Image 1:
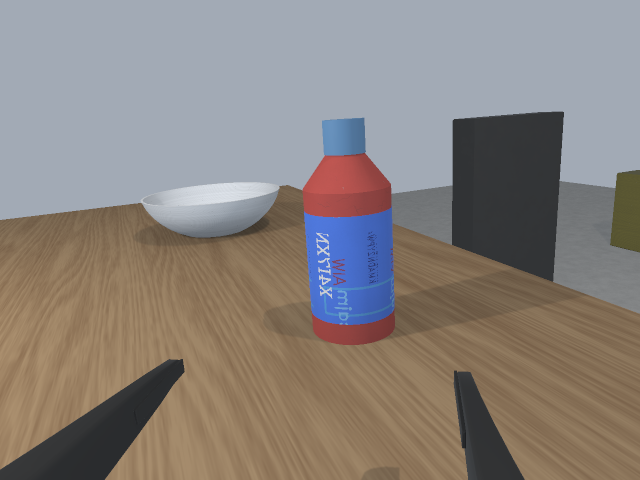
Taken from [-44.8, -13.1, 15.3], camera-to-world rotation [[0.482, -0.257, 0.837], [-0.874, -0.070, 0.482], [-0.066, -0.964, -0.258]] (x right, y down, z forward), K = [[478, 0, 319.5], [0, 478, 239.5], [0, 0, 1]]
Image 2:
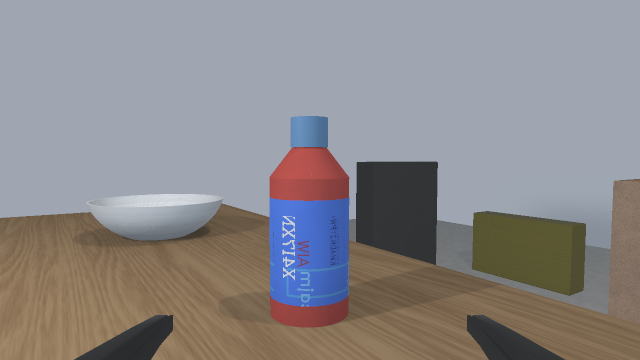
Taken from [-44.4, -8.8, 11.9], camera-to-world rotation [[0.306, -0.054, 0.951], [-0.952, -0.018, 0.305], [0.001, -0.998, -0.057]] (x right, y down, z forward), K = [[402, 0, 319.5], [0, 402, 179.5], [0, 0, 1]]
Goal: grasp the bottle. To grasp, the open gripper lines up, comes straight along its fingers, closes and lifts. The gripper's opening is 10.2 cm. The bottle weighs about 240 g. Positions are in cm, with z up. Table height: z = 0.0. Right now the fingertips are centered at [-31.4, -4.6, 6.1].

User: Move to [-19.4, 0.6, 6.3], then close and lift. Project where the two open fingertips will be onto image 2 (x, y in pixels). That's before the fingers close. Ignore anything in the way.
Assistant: [225, 240] and [377, 240]

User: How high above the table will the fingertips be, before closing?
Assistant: 6.3 cm

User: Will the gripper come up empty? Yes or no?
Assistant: Yes
